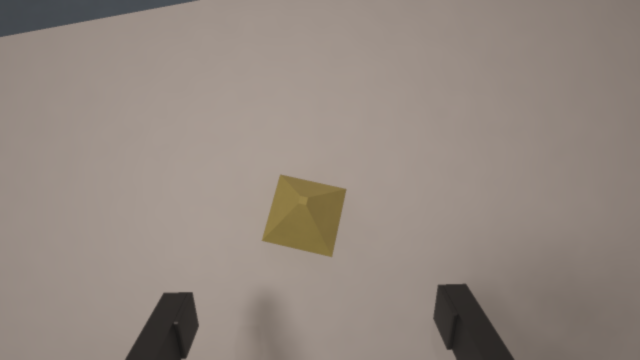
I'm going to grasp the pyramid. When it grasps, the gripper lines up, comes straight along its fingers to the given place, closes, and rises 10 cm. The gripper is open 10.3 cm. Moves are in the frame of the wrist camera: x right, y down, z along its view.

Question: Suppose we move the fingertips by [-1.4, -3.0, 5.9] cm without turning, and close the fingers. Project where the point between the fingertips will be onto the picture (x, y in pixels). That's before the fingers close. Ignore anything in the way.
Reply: [294, 219]

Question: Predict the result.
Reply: It slips out as the fingers close.

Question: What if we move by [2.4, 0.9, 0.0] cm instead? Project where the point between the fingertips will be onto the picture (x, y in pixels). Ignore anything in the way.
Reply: [371, 325]
